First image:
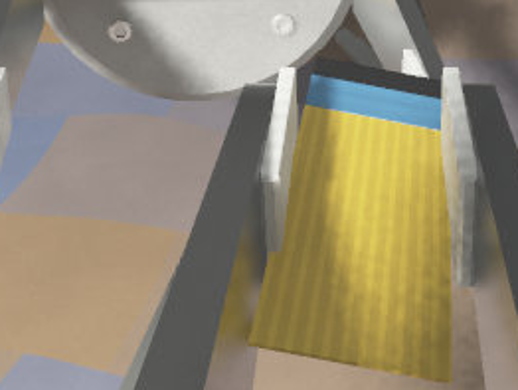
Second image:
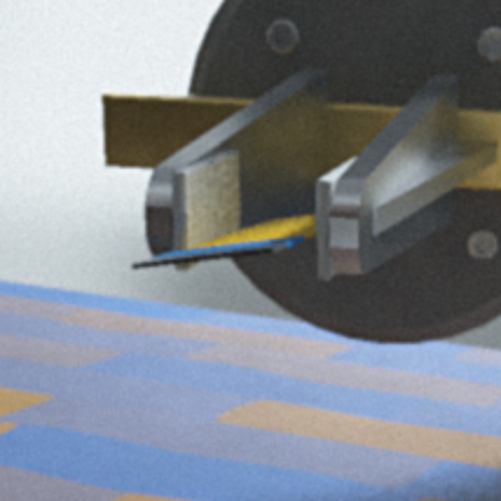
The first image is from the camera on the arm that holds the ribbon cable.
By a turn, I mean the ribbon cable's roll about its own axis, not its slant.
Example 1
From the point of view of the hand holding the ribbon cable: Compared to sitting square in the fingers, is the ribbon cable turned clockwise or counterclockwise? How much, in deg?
Clockwise, 10.4 degrees
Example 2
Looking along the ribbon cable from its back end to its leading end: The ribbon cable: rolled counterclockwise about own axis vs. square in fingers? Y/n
No
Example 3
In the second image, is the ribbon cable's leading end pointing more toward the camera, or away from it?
Toward
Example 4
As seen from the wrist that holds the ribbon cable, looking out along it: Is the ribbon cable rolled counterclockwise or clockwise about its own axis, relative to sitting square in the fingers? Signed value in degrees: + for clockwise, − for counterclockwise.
10.4
